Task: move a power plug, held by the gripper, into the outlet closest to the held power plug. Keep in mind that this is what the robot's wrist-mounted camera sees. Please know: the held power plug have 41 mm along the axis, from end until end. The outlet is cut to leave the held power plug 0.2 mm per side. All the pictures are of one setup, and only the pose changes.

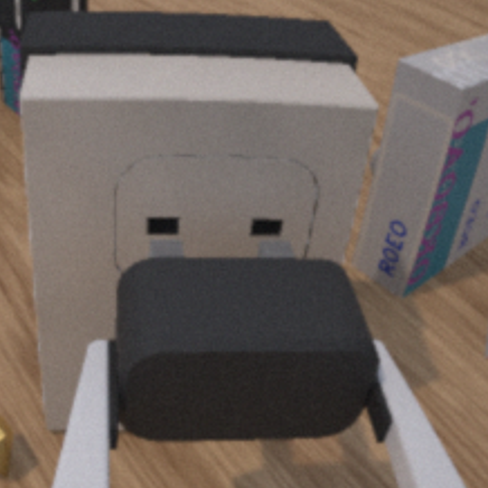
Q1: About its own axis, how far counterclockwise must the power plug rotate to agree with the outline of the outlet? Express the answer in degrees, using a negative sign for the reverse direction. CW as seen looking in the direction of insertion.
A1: 0

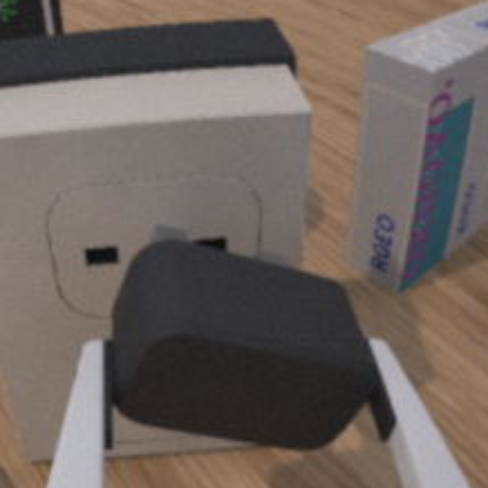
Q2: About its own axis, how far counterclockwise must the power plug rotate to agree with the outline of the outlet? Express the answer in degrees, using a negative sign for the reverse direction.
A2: 22

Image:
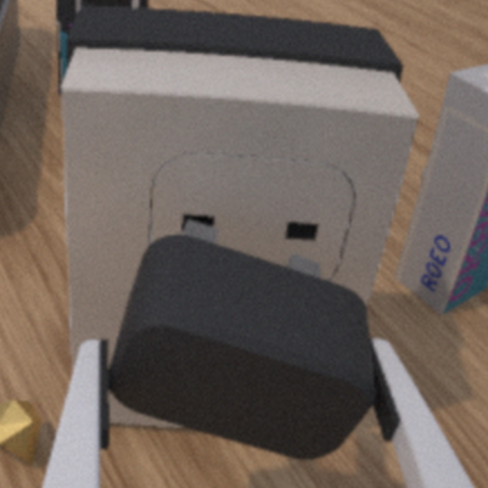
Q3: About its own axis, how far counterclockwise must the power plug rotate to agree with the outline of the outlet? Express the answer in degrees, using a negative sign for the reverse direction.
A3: 13

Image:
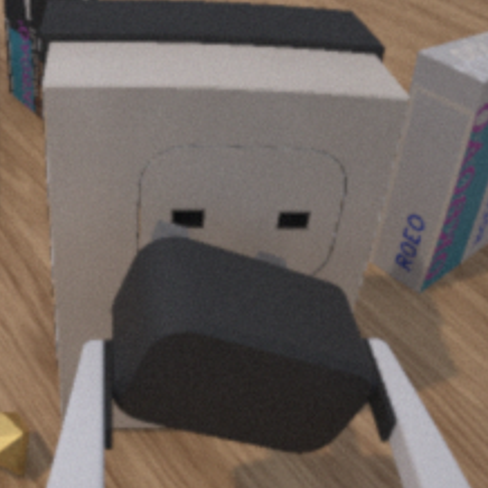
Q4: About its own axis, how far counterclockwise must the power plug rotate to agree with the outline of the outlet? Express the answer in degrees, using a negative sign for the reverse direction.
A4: 19

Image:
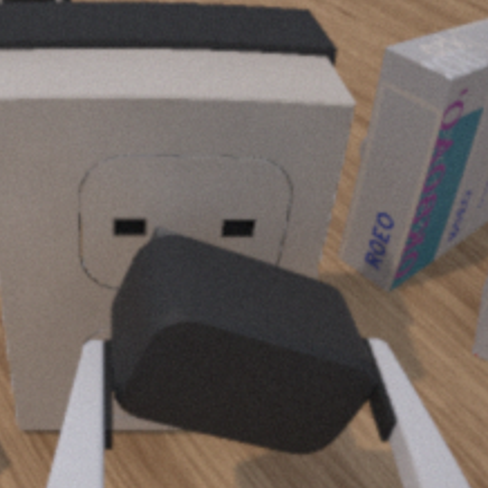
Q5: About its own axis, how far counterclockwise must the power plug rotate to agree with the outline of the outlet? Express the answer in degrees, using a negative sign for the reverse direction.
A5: 20

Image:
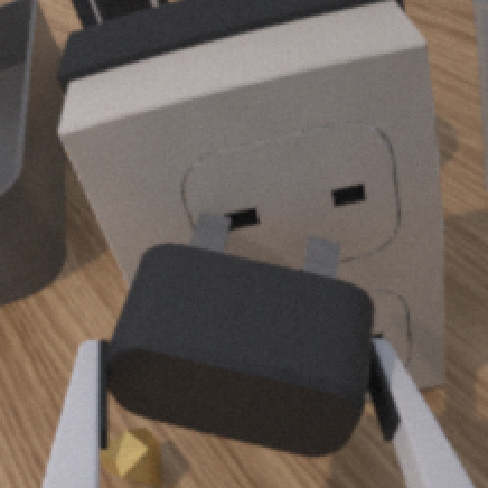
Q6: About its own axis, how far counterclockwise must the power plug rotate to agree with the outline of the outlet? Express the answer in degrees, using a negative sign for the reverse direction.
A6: 20

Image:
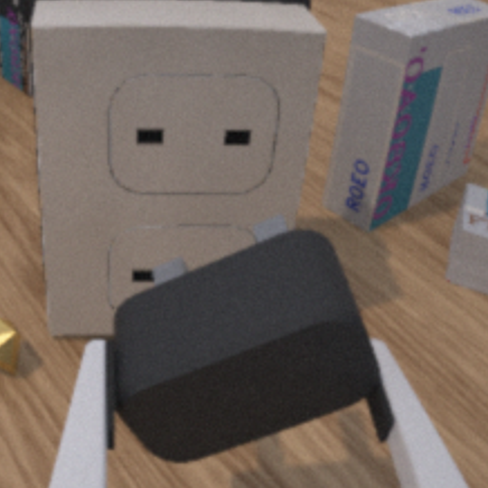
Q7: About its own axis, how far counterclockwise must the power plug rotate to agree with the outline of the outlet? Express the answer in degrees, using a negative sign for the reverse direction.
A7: -29

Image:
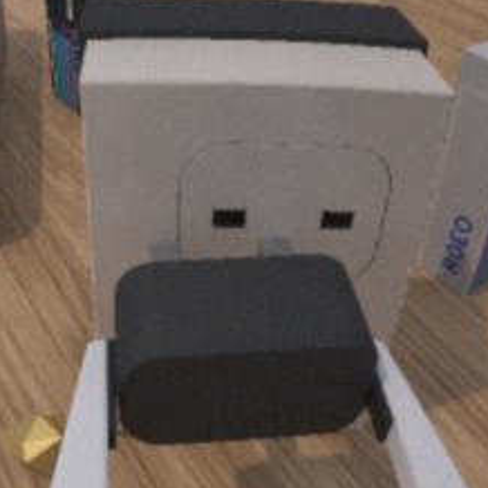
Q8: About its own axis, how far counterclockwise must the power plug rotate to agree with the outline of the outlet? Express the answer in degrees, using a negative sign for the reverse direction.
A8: -2
